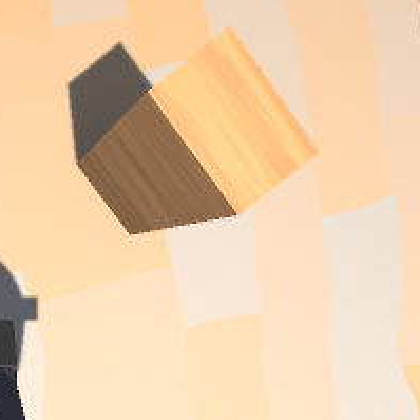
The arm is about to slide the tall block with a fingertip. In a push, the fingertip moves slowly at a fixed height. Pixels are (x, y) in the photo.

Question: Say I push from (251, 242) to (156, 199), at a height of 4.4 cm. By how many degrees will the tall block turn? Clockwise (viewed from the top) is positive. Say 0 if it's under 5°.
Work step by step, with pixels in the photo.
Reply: In the photo, it goes mostly left.
The center of mass is at (165, 159). Projected to the push's height, it's at (157, 164).
The push's line passes below the center of mass.
Pushing left, below the center of mass, turns it clockwise.
Answer: 30
